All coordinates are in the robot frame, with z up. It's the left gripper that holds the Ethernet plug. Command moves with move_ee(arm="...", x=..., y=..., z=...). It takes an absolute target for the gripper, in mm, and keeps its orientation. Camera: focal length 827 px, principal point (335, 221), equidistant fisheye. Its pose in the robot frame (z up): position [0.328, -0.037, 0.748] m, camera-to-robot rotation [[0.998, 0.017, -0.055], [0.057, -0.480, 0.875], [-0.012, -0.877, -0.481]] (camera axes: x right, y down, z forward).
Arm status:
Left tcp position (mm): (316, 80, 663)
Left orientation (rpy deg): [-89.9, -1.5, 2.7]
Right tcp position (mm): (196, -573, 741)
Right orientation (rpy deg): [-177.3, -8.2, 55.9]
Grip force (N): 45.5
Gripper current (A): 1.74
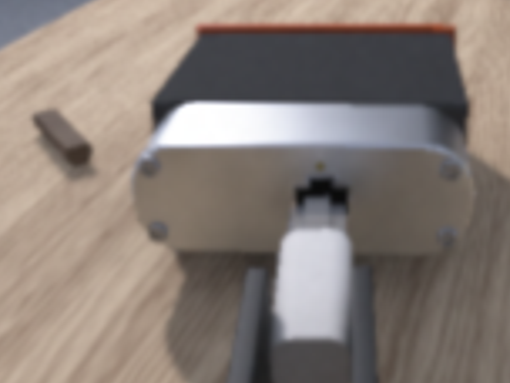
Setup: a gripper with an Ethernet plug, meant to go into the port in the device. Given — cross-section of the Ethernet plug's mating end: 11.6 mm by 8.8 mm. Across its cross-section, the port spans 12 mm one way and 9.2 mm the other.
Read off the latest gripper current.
1.74 A
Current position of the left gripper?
(316, 80, 663)
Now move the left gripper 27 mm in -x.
move_ee(arm="left", x=289, y=80, z=663)
